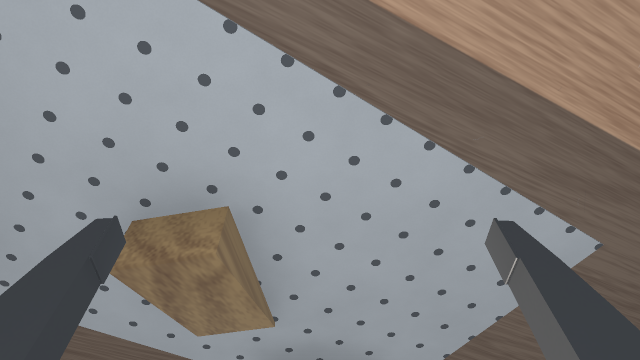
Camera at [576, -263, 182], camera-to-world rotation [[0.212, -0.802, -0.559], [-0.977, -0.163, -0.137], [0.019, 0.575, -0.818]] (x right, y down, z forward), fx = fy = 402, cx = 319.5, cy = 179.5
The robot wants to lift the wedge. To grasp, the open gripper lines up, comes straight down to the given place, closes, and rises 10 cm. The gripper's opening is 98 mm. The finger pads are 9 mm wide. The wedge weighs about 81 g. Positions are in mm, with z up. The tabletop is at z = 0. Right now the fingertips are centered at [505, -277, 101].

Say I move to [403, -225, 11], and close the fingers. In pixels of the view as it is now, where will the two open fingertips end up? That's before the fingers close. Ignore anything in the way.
[98, 240] and [270, 241]

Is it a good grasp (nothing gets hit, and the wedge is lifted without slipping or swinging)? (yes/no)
yes
